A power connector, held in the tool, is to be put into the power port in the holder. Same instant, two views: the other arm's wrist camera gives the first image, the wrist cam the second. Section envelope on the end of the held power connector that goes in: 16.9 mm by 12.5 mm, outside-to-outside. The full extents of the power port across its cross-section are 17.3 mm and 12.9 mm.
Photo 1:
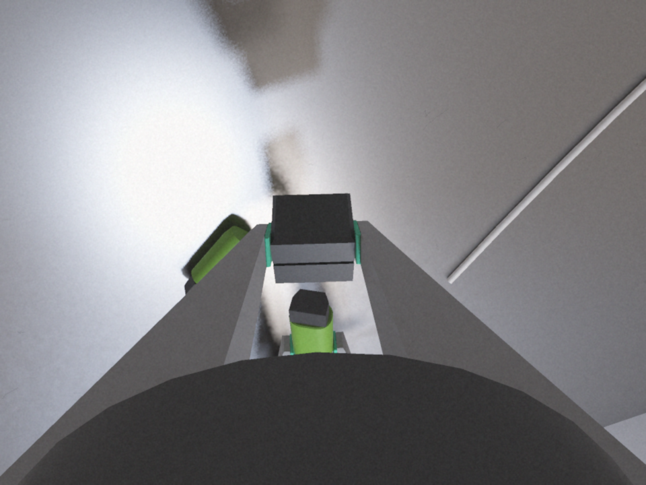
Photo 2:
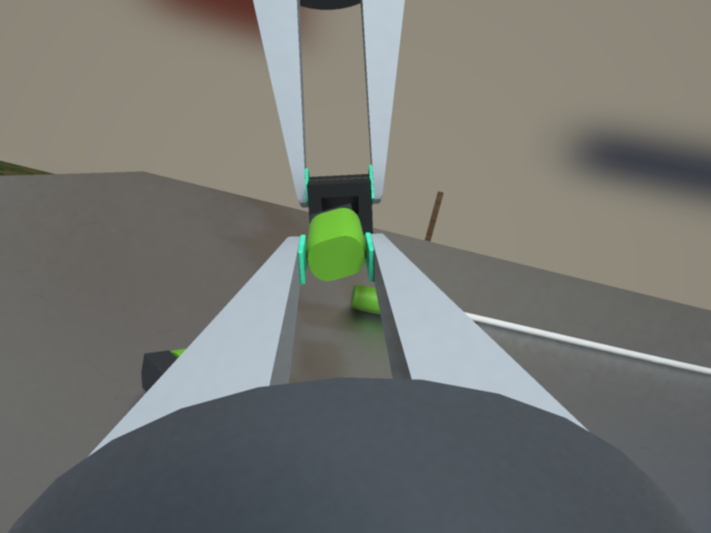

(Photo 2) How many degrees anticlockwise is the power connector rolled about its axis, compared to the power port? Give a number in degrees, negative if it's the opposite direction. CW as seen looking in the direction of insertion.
13
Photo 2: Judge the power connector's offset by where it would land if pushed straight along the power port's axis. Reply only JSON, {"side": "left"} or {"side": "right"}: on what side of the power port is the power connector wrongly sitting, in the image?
{"side": "left"}
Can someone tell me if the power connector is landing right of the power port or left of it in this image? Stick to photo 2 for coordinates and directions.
It's landing left of it.
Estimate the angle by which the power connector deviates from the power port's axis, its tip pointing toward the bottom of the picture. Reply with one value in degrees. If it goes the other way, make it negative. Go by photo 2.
0
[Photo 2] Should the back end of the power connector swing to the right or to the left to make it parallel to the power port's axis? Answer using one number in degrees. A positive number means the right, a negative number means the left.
-1
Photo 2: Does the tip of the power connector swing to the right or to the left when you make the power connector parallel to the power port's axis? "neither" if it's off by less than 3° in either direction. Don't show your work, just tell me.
neither
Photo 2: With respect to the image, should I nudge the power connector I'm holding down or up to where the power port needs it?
down
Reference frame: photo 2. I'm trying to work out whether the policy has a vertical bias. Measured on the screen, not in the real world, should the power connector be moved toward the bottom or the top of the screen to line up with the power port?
Bottom
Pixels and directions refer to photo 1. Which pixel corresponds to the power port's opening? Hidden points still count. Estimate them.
[313, 256]
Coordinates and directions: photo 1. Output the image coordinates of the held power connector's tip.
[309, 301]
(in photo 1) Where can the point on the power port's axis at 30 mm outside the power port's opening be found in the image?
[314, 299]
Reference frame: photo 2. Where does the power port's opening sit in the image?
[340, 210]
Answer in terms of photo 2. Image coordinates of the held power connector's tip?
[335, 222]
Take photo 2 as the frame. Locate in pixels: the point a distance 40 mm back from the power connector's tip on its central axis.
[336, 252]
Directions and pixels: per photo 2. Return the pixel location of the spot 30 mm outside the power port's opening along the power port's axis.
[340, 227]
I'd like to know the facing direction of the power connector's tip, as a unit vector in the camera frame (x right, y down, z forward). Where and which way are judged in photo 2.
[-0.05, -0.33, 0.94]
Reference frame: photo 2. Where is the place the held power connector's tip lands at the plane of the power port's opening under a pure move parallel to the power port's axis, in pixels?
[335, 206]
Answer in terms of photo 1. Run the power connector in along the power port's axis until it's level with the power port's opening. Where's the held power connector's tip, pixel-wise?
[308, 260]
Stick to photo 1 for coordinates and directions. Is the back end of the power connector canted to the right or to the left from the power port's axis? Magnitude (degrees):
Right, 1°
